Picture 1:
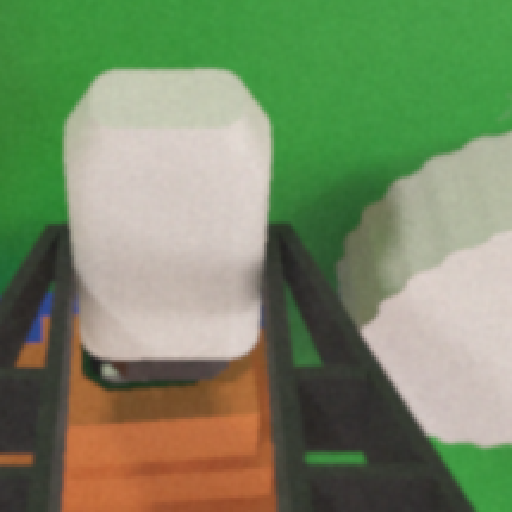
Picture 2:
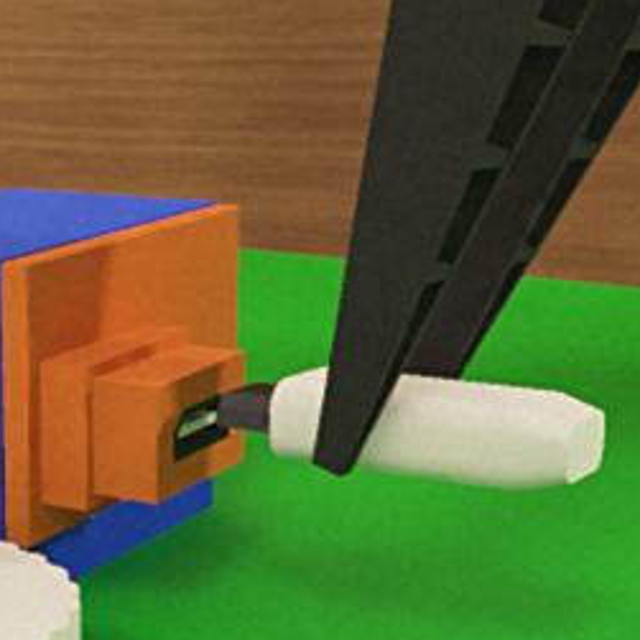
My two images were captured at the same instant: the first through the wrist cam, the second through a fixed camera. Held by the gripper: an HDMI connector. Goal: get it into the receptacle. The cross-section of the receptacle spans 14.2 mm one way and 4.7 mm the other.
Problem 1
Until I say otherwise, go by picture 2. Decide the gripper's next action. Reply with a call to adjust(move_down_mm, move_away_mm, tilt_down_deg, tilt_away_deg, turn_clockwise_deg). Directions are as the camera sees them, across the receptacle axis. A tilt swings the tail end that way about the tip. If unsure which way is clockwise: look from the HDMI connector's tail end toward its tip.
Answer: adjust(3.9, 3.5, 0, 0, -4)
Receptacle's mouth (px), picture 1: (148, 364)
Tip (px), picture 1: (169, 365)
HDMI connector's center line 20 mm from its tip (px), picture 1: (168, 266)
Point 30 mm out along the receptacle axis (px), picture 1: (144, 215)
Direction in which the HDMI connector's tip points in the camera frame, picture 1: [0.00, 0.59, 0.81]
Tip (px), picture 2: (239, 402)
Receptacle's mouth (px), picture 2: (202, 425)
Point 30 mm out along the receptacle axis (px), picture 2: (405, 454)
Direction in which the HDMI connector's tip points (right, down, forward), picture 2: [-0.82, -0.14, 0.56]
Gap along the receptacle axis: 7 mm
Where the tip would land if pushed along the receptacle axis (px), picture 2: (195, 396)
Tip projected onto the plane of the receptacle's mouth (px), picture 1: (169, 395)
